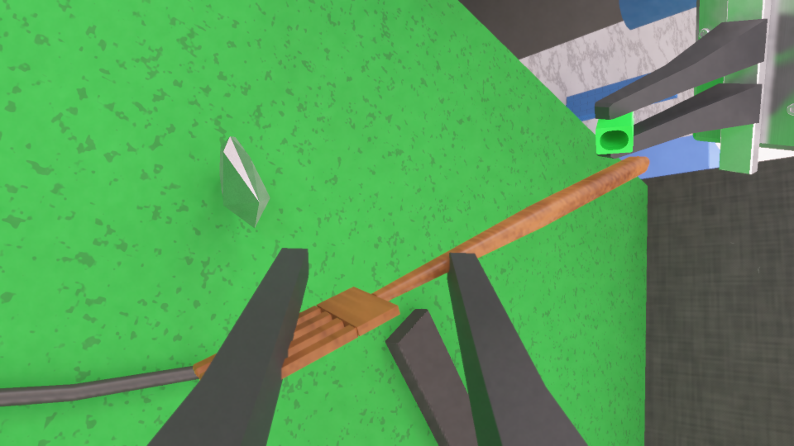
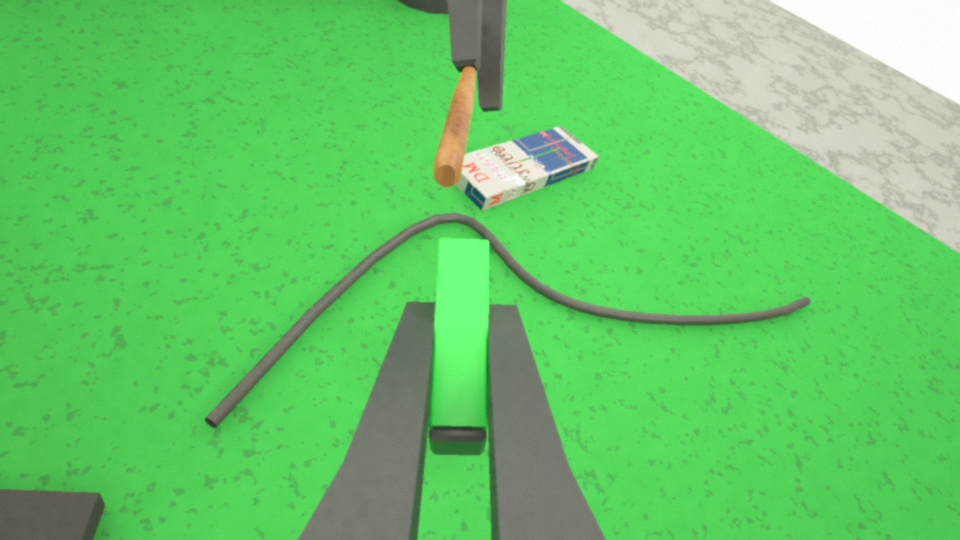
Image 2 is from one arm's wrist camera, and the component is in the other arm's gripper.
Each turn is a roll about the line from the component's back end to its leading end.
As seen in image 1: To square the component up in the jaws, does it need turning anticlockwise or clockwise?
Clockwise
